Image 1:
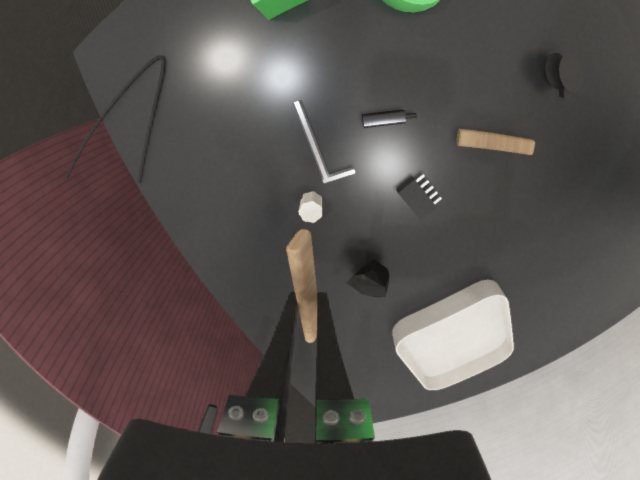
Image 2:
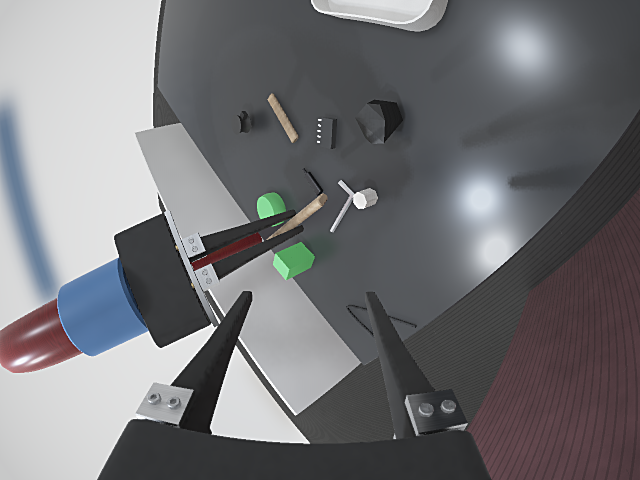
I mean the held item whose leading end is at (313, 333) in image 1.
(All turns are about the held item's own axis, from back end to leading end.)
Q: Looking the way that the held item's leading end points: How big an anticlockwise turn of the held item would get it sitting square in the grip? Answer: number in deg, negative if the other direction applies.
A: 24
